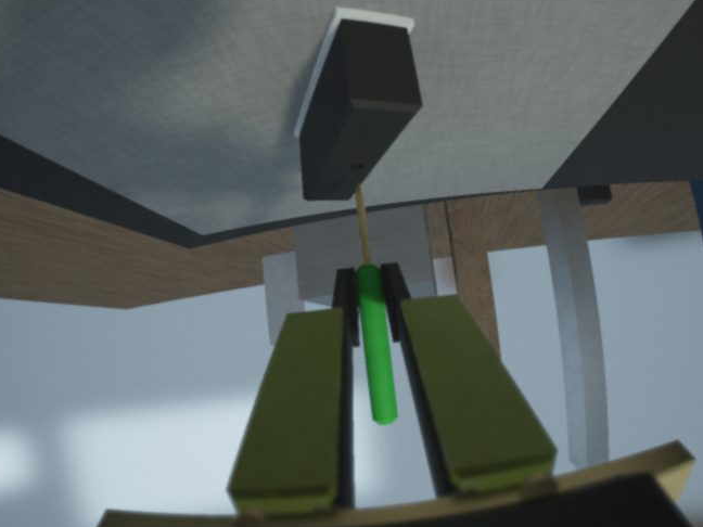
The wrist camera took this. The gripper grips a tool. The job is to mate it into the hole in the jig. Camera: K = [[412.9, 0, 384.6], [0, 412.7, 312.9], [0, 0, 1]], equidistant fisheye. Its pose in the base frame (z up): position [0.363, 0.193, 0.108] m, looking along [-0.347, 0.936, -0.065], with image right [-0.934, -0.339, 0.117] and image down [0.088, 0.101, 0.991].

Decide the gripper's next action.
It's lined up and straight, so guide it straight in.
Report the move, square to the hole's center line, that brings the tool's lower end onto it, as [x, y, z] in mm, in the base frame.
[-0.2, 0.7, 0.0]
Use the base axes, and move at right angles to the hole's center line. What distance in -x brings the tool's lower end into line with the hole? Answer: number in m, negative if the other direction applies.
0.000
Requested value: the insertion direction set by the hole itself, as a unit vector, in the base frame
[0.00, 0.00, -1.00]
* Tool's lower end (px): (357, 182)
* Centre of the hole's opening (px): (356, 167)
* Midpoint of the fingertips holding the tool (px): (369, 281)
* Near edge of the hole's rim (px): (355, 164)
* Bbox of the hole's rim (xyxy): [349, 164, 363, 170]
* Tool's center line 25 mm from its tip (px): (364, 244)
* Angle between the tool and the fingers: 63.4°
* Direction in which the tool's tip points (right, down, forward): [-0.12, -0.99, 0.07]
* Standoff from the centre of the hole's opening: 0.007 m
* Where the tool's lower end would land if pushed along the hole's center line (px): (356, 166)
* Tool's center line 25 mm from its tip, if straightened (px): (364, 244)
